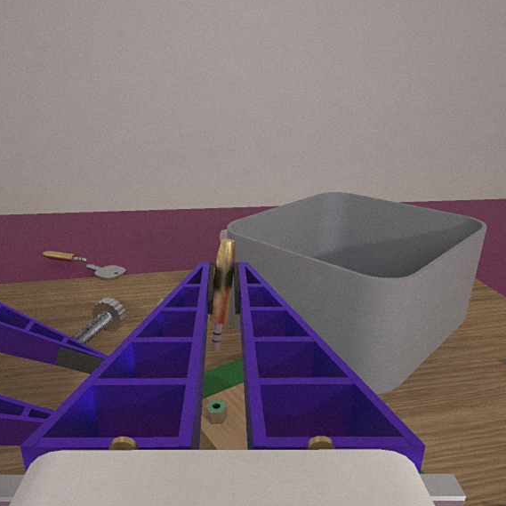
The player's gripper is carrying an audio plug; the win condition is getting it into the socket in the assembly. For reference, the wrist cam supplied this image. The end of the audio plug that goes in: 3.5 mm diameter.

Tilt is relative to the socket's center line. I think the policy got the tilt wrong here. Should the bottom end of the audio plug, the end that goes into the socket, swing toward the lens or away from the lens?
away

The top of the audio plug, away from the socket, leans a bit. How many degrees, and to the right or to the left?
7° to the right

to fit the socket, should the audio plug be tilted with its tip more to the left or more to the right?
right

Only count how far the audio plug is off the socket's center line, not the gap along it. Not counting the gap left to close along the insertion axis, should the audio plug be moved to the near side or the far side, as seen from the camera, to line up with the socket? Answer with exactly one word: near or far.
near
